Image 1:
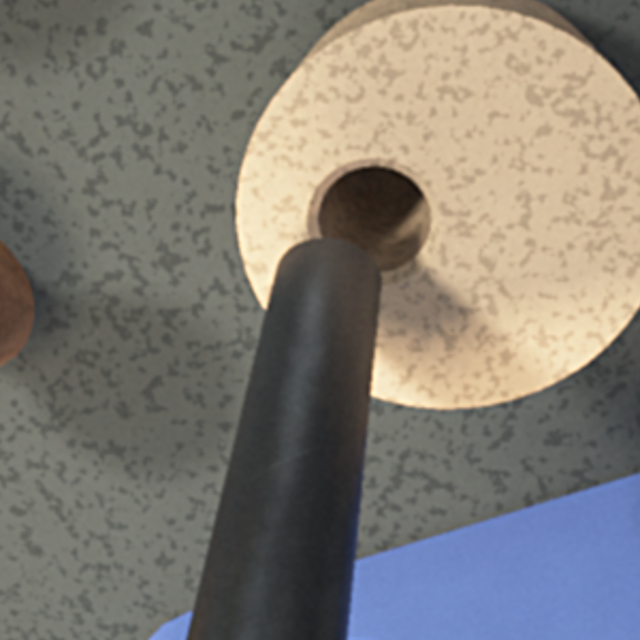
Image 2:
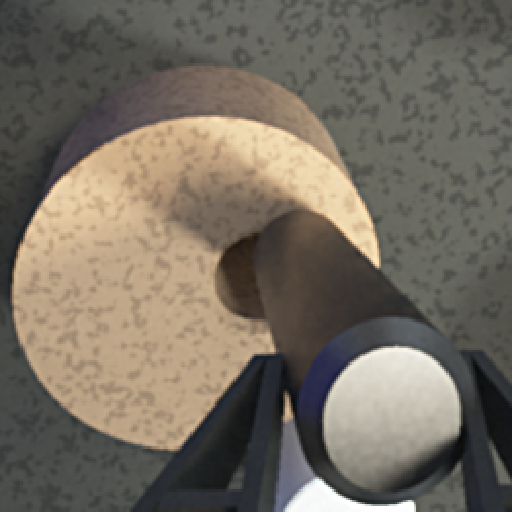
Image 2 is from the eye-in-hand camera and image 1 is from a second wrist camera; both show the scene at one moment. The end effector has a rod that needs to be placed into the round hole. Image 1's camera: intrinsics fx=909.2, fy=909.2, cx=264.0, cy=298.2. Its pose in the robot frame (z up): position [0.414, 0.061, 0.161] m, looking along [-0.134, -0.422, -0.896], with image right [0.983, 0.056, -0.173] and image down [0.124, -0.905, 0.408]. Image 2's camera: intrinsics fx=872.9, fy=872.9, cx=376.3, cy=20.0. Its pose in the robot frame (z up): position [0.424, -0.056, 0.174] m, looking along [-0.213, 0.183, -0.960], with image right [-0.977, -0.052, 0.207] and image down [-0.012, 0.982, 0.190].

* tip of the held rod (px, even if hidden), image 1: [329, 272]
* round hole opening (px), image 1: [373, 224]
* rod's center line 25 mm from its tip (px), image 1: [308, 396]
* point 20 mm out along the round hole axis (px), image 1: [363, 277]
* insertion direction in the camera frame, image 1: [0.17, -0.41, 0.90]
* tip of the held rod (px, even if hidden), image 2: [299, 255]
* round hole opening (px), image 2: [263, 280]
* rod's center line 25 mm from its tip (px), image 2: [318, 287]
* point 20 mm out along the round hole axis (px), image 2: [274, 344]
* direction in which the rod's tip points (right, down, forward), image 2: [-0.19, 0.08, 0.98]
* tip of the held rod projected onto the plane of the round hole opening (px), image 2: [296, 243]
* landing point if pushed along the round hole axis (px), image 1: [332, 261]

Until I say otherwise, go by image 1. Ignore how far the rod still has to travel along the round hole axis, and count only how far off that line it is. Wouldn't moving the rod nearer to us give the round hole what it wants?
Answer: Yes

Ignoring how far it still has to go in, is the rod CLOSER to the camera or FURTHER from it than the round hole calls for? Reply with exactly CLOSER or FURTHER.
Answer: FURTHER

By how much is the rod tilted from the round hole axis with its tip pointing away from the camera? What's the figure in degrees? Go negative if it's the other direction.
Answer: -15

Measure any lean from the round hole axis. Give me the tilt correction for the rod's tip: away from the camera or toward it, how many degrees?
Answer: Away from the camera, 15°

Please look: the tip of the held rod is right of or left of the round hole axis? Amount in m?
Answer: left, 0.0045 m

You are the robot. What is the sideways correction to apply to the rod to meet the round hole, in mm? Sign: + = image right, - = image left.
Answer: +4.5 mm

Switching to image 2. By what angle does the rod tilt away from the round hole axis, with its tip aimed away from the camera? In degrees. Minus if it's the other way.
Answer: +16
